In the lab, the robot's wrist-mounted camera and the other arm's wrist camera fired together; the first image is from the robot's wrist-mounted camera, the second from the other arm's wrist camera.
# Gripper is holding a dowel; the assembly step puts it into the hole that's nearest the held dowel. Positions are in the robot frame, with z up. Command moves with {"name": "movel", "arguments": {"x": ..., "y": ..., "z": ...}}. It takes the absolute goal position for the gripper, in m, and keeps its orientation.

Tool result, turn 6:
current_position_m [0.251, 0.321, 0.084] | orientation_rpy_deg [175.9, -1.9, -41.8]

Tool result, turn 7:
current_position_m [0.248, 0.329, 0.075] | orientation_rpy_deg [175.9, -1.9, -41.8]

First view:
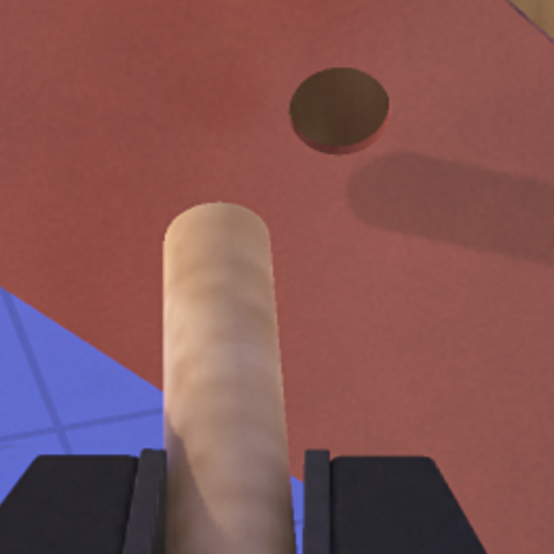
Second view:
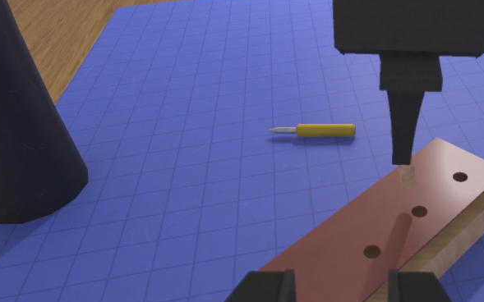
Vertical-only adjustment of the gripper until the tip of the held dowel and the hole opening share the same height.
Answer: {"name": "movel", "arguments": {"x": 0.248, "y": 0.329, "z": 0.063}}

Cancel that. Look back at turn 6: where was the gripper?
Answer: [0.251, 0.321, 0.084]

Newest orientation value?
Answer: [175.9, -1.9, -41.8]

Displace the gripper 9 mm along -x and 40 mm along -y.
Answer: {"name": "movel", "arguments": {"x": 0.239, "y": 0.289, "z": 0.075}}
